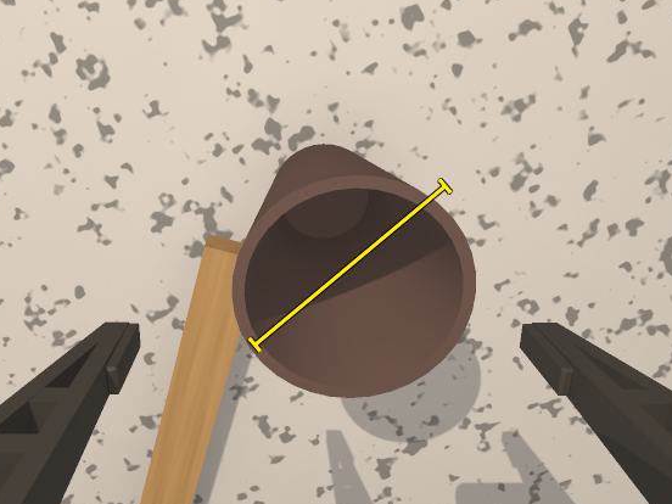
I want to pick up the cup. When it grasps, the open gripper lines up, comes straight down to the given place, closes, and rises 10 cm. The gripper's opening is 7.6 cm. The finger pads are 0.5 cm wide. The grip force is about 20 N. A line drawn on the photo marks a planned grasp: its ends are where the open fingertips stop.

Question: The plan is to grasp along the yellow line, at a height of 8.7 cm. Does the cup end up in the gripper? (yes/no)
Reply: yes
